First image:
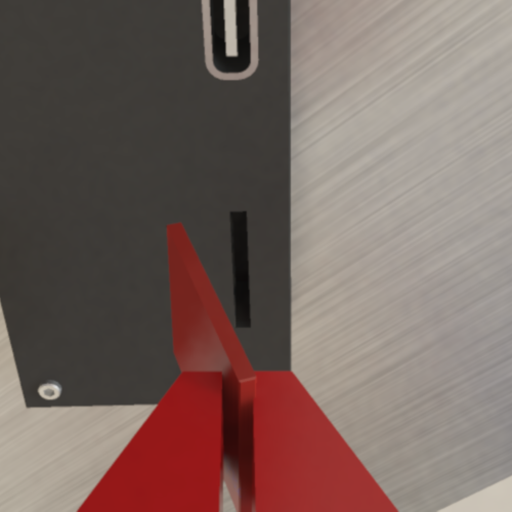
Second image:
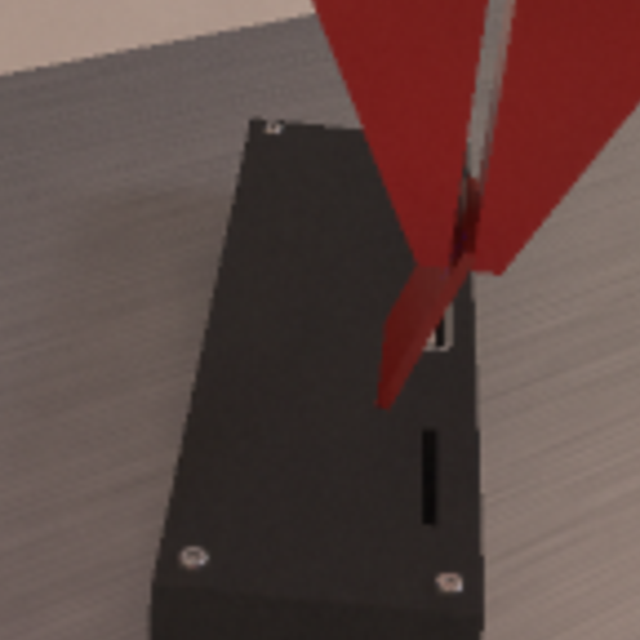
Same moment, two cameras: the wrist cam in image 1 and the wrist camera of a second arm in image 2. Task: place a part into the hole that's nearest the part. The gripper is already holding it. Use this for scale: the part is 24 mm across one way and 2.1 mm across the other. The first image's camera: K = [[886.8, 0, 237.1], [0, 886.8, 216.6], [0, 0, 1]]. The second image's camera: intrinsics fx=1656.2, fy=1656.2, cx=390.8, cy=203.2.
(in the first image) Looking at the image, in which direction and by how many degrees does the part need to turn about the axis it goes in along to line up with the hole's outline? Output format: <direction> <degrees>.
counterclockwise 2.0
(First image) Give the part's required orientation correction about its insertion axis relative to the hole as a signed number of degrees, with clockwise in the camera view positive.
-2.0°
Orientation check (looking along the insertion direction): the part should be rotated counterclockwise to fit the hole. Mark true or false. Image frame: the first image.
True
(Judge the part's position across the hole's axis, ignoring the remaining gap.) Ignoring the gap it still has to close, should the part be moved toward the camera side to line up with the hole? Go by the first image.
No
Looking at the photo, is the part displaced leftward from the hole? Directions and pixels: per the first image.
Yes
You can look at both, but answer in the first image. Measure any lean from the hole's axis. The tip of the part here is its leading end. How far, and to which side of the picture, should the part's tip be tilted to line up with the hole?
18.4° to the right
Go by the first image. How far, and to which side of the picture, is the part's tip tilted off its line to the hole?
18.4° to the left
